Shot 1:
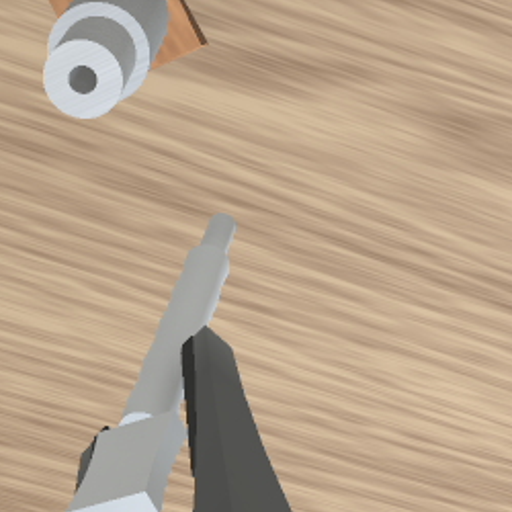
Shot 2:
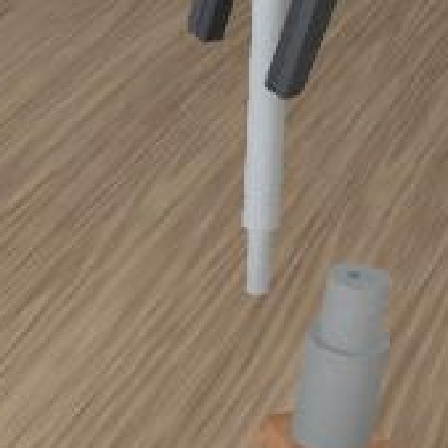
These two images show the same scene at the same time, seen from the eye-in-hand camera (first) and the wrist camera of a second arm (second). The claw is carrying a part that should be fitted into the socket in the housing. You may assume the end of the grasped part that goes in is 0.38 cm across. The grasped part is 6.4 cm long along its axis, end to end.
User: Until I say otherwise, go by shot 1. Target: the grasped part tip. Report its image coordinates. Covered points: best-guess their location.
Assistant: (222,224)
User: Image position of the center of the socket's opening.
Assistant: (82,79)
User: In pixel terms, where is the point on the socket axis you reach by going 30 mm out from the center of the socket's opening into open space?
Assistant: (36,156)
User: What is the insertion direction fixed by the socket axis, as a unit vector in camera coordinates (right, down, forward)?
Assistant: [0.16, -0.46, 0.87]
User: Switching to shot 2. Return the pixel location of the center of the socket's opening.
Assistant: (359,276)
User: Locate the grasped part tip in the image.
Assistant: (257,290)
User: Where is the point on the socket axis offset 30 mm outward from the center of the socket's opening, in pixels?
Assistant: (388,116)
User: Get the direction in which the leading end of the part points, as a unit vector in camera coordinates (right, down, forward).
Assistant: [-0.06, 0.92, 0.38]
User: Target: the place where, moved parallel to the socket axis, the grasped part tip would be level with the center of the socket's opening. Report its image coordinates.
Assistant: (253,315)
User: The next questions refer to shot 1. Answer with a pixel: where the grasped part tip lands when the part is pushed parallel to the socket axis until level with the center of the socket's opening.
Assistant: (225,211)
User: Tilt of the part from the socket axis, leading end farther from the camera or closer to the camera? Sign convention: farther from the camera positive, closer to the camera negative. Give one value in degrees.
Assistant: -6
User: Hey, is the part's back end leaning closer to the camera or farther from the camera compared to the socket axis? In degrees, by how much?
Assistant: 6 deg farther
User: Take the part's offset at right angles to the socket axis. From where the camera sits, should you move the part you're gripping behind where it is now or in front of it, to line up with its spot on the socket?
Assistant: In front
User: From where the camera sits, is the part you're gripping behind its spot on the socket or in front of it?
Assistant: Behind
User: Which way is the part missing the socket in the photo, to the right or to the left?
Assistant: It's missing it to the right.
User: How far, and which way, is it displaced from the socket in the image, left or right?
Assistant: 25.3 mm right
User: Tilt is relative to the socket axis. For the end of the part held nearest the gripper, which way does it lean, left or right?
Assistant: left
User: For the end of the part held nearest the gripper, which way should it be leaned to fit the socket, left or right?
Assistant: right
